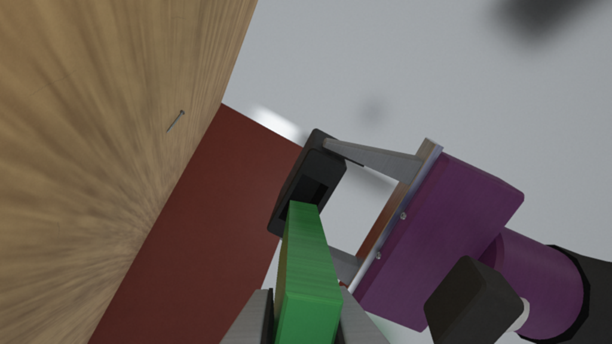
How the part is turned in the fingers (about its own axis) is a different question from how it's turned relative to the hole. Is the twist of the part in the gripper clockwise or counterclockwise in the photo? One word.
clockwise
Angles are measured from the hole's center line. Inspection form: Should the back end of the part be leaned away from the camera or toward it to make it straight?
The back end should be leaned 11° away from the camera.
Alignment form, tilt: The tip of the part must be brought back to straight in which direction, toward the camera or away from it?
The tip must be brought back 11° toward the camera.
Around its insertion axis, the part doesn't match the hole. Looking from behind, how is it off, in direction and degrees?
Counter-clockwise by 16°
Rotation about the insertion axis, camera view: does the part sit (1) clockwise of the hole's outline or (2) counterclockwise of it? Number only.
2
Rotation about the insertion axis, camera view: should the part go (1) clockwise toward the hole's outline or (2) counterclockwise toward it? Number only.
1
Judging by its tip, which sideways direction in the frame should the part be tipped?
Right
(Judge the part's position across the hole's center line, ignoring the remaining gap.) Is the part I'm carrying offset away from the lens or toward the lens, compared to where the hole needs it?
It's offset away from the lens.
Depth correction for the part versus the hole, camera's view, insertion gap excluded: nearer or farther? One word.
nearer
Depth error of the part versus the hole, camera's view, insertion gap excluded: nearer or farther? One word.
farther
